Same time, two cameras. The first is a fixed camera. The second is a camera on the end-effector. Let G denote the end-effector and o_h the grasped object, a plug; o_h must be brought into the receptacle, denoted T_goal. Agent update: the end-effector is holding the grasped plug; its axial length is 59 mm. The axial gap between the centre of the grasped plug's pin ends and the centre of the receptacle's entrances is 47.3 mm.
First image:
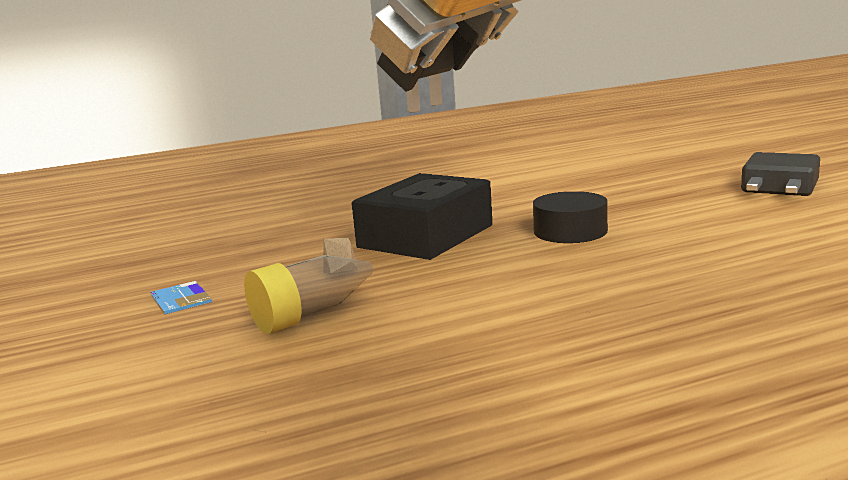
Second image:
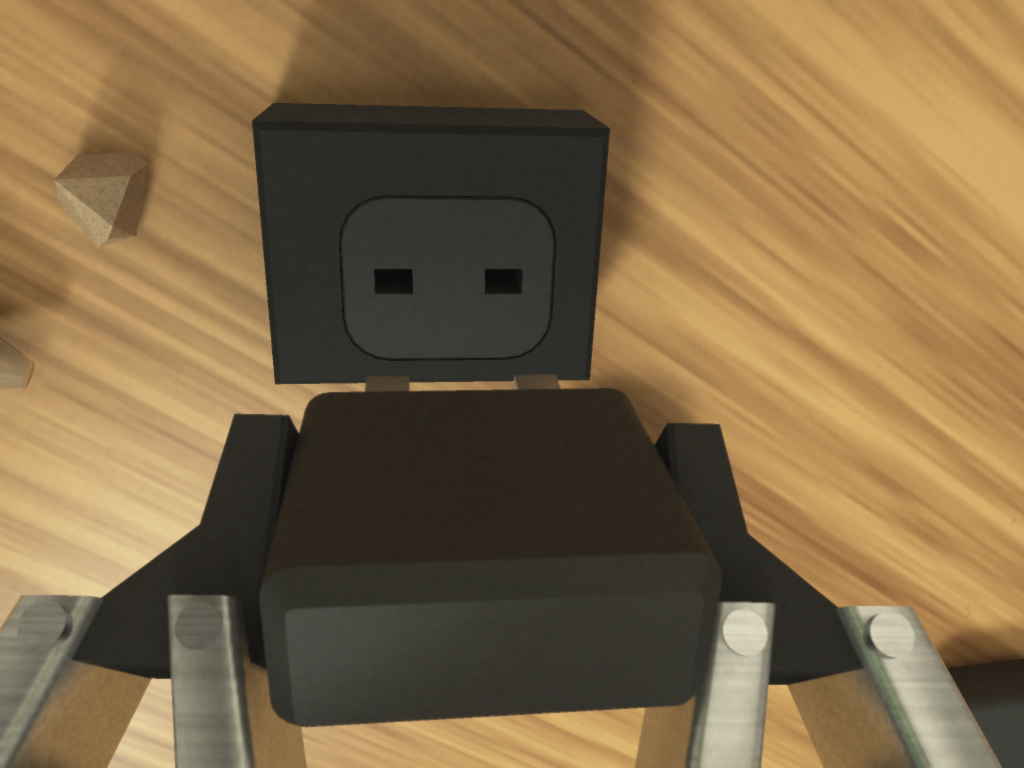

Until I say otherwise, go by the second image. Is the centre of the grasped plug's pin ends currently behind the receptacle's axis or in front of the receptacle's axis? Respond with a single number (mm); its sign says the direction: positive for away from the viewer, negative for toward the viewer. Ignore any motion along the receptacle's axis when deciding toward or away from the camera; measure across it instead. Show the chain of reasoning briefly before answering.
The second image: leading end at (461, 386), receptacle at (449, 281)
The first image: leading end at (425, 108), receptacle at (429, 188)
Let g be the gap along the axis, d the offset away from the second image's camera, and s the offset to the right in the second image
s ≈ -0.3 mm
In the second image it looks 15.8 mm out along the axis: 0.31 g + 0.95 d = 15.8
In the first image it looks 45.5 mm out along the axis: 0.97 g - 0.12 d + 0.22 s = 45.5
Solving: g = 47.1 mm, d = 1.3 mm
=> 1.3
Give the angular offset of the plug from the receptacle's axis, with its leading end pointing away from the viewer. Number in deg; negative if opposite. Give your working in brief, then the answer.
If it were straight, the plug would be seen about 25° from end-on
It's seen about 25° from end-on
Its back end leans 25 - 25 = 0°
=> 0
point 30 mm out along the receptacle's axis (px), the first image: (426, 138)
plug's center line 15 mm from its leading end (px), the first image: (423, 81)
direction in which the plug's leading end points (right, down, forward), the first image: [0.08, 0.94, 0.32]
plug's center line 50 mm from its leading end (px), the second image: (490, 598)
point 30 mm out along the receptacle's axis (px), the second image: (456, 336)
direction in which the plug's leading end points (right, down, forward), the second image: [-0.11, -0.41, 0.90]
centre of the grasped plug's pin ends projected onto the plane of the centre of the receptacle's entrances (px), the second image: (448, 288)
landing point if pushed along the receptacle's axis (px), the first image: (431, 188)
